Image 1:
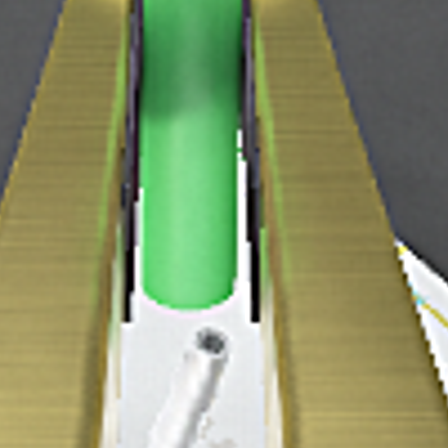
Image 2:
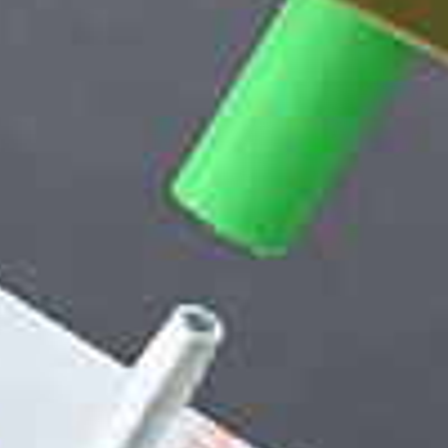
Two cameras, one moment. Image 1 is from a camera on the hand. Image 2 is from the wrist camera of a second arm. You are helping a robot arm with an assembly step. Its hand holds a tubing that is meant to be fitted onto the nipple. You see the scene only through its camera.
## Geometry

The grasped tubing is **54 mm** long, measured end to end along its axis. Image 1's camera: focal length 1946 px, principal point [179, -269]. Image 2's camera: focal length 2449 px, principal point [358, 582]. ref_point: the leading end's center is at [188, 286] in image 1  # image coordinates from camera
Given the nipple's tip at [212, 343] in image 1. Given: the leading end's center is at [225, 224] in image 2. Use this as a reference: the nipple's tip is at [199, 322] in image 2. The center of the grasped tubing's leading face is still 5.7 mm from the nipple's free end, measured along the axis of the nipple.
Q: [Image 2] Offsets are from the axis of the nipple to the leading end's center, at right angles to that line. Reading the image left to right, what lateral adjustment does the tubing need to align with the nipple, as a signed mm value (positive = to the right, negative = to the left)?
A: +2.0 mm
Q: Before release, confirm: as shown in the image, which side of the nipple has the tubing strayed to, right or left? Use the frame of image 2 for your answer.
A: Left
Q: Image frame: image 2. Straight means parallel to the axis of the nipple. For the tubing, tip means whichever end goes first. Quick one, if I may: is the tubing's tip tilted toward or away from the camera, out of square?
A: Toward
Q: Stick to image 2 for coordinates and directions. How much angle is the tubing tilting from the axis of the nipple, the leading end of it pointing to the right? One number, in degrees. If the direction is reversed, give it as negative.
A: -1
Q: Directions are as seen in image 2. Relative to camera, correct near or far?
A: Near
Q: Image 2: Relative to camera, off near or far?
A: Far
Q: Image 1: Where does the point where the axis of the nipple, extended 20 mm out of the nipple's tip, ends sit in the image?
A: [273, 192]
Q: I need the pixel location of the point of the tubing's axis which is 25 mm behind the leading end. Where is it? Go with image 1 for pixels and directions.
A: [191, 41]
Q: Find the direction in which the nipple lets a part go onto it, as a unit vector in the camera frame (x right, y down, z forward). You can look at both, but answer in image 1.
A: [-0.26, 0.83, 0.49]
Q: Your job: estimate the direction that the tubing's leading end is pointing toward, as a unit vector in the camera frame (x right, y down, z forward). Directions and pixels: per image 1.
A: [-0.01, 0.96, 0.28]
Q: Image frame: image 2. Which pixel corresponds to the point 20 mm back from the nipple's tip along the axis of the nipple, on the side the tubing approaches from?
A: [337, 99]
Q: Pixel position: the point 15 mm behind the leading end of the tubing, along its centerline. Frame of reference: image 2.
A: [341, 38]
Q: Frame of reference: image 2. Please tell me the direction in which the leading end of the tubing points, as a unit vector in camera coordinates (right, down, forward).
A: [-0.54, 0.81, 0.24]
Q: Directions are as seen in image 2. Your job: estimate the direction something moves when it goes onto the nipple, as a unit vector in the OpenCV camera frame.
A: [-0.48, 0.67, 0.57]
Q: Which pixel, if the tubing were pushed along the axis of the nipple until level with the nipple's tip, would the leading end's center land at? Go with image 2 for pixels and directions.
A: [188, 285]
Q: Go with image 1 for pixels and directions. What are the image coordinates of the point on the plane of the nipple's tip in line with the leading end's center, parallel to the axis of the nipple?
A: [172, 327]
